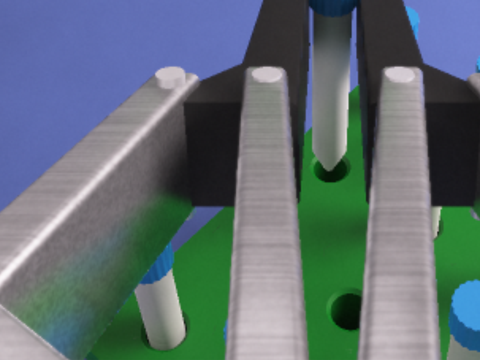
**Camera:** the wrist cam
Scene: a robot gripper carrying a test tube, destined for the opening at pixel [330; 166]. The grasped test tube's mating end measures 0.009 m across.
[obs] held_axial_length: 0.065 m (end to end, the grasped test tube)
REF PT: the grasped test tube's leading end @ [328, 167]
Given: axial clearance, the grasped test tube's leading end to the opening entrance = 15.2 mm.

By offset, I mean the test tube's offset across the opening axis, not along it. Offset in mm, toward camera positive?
13 mm
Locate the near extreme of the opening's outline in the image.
[330, 180]
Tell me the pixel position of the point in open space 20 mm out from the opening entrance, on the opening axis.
[330, 120]
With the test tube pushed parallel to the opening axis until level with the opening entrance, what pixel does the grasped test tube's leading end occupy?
[329, 202]
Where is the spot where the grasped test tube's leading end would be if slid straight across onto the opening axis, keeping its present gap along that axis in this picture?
[330, 131]
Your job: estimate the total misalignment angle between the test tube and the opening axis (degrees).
1 degree
